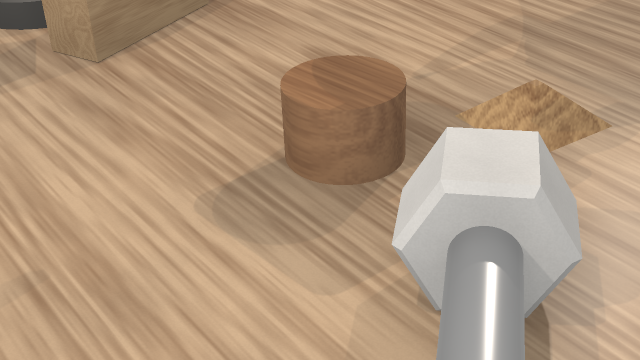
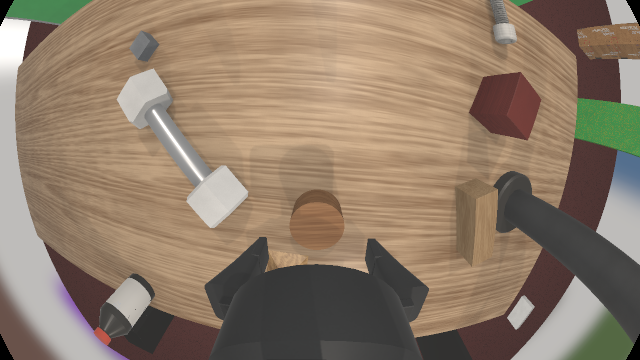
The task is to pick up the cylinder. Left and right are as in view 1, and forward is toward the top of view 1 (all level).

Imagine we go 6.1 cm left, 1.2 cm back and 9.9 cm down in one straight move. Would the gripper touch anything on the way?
Yes
